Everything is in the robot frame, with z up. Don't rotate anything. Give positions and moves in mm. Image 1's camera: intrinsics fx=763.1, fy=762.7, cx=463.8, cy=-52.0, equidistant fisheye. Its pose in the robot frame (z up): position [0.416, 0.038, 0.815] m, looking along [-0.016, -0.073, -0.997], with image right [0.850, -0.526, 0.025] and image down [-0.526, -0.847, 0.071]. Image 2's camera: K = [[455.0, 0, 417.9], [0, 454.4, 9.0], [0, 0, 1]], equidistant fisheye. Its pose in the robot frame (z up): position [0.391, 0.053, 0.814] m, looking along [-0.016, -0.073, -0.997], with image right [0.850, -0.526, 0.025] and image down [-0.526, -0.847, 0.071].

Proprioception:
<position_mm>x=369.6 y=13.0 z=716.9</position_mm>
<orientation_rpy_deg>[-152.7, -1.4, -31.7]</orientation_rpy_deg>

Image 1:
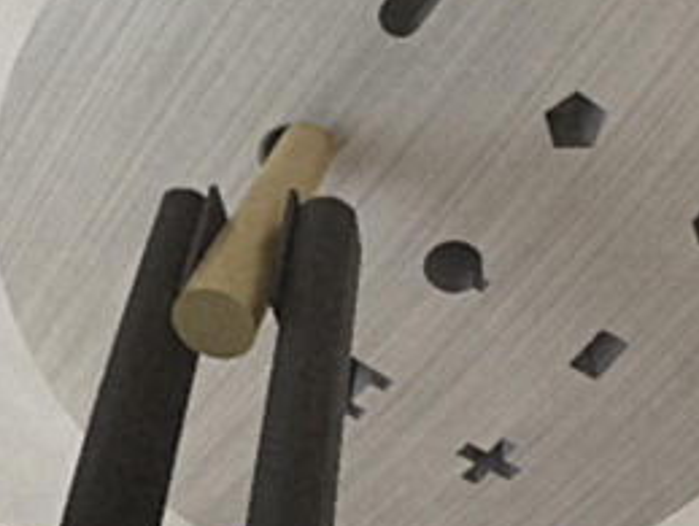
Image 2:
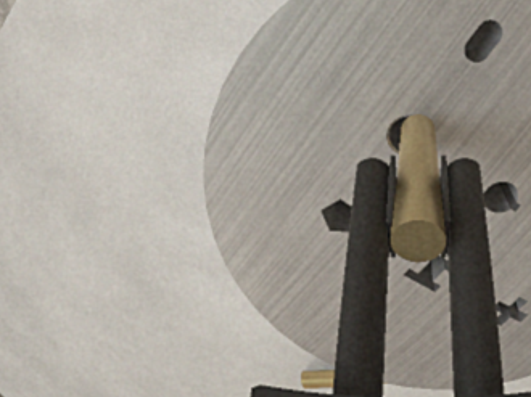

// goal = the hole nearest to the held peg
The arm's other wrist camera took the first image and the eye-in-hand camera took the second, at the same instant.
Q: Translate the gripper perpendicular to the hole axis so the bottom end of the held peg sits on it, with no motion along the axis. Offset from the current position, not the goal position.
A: x=-3.6 y=-0.3 z=0.0

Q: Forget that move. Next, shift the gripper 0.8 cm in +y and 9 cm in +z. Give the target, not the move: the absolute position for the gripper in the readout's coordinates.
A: x=369.6 y=21.0 z=806.9
